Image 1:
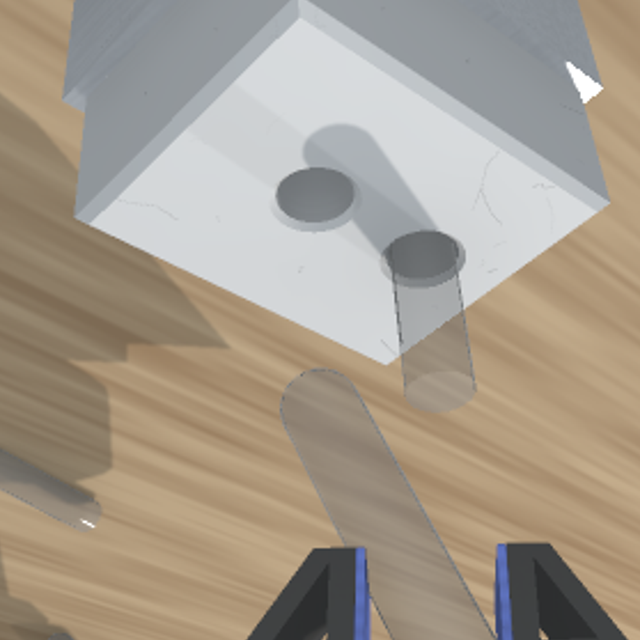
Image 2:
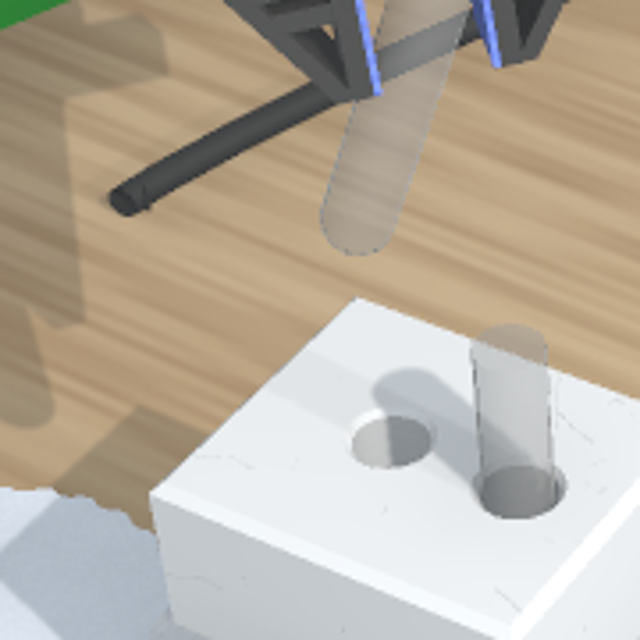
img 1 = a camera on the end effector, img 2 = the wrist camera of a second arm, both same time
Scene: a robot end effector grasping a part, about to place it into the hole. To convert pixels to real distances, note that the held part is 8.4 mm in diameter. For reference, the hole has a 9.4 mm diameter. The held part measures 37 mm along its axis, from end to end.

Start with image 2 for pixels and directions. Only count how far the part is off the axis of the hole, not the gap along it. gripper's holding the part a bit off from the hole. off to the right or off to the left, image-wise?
to the left
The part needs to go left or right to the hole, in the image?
Right
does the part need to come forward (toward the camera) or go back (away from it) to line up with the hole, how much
forward, 1.3 mm
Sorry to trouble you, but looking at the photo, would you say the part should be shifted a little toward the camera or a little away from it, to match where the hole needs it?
toward
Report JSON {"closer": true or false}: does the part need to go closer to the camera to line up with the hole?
{"closer": true}
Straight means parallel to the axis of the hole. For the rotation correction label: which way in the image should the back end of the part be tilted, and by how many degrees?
Left, 21°
